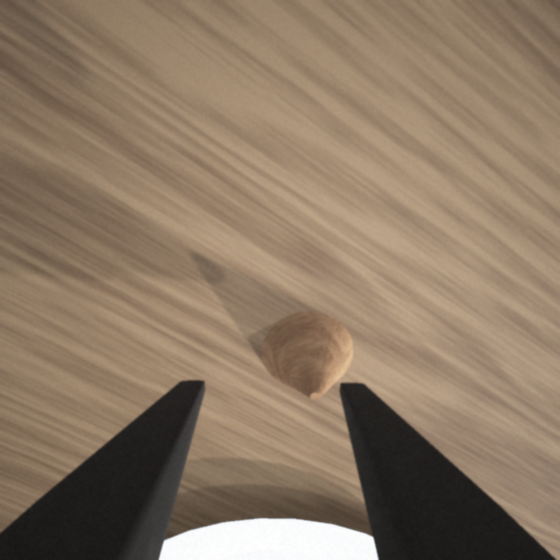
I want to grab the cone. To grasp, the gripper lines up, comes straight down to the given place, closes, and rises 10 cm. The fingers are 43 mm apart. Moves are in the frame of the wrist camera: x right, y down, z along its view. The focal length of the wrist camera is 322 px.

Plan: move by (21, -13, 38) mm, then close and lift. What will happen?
The fingers miss it, and close on air.

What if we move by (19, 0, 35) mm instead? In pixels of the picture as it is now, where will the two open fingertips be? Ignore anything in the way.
(267, 359) and (368, 360)

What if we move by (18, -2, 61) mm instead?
(269, 342) and (353, 344)
